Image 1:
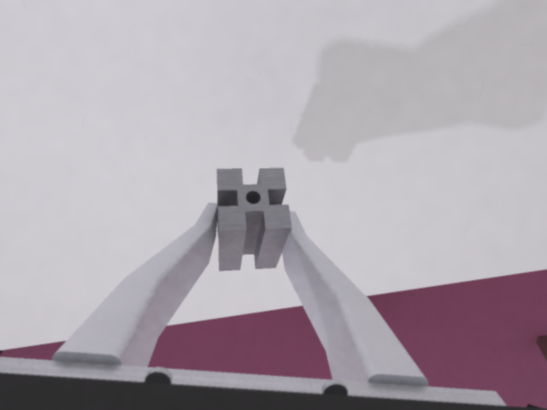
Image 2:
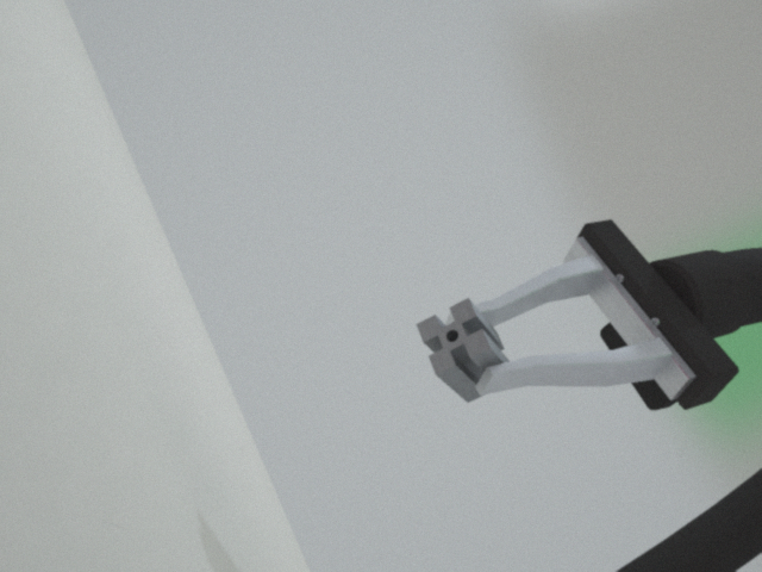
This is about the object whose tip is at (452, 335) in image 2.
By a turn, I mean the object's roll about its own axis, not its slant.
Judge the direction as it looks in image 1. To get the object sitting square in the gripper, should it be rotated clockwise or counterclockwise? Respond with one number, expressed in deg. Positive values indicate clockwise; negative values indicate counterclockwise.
9
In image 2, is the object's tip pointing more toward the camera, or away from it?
toward
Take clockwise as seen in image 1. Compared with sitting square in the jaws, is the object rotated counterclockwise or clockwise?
counterclockwise
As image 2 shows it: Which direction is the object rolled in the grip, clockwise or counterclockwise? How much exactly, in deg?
9° clockwise
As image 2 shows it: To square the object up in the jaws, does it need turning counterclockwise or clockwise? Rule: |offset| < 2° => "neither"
counterclockwise
